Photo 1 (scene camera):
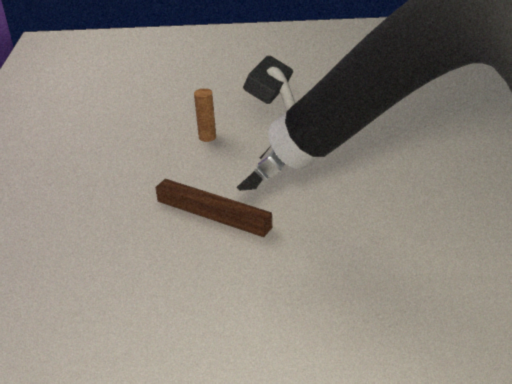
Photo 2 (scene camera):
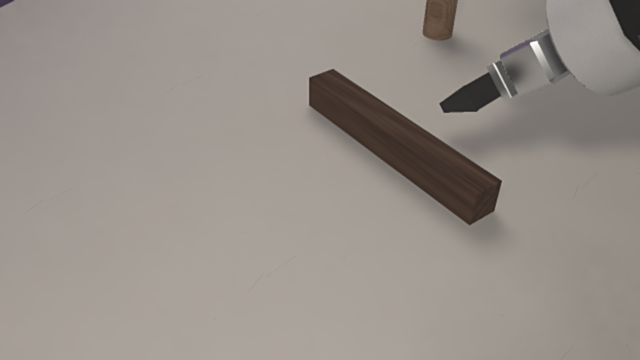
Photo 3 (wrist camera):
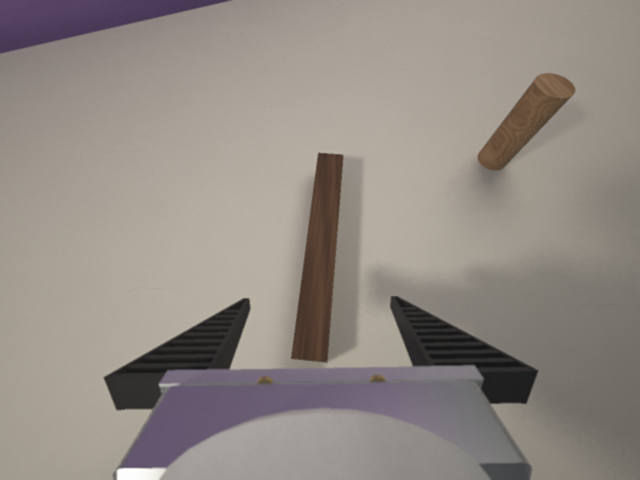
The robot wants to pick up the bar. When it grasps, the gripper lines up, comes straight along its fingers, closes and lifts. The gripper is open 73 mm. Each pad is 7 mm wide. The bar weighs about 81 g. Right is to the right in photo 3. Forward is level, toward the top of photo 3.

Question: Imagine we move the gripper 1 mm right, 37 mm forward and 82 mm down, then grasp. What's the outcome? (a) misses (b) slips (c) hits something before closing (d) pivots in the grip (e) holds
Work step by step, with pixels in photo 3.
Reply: Open fingertips: (279, 279) and (364, 278)
Their height above the table: 9 mm
Way in: clear.
The fingers overlap it by 29 mm from their tips.
Width at the pads: 27 mm
Once gripped, the pads press on it head-on.
Weight: about 81 g
Center of mass: (321, 245)
The pads can hold that.
Answer: e

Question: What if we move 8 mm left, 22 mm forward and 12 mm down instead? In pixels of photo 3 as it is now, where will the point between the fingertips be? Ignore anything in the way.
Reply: (307, 268)

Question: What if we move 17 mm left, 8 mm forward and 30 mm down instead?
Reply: (294, 298)

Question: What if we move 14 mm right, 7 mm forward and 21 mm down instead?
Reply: (343, 297)

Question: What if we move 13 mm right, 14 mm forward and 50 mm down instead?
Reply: (338, 296)
